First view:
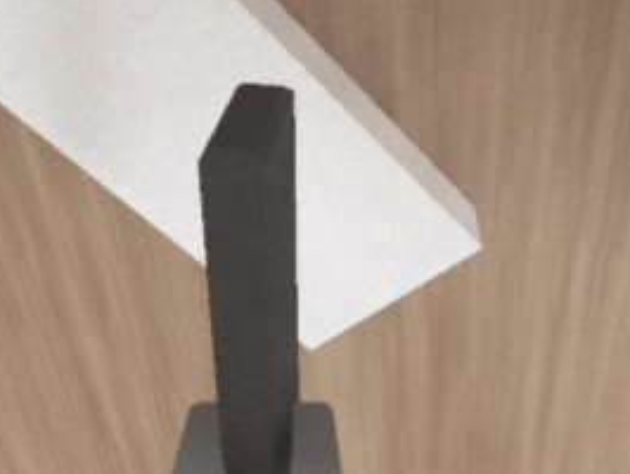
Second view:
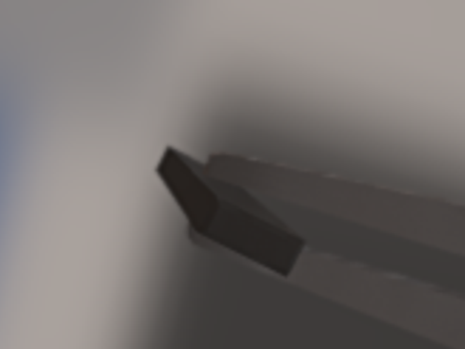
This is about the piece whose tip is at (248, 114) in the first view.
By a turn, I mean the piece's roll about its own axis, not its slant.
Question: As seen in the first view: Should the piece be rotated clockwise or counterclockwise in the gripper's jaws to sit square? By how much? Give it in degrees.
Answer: Counterclockwise, 10°
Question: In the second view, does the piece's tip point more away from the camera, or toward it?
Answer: Toward
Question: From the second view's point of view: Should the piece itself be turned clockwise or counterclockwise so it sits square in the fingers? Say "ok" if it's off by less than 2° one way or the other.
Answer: Counterclockwise
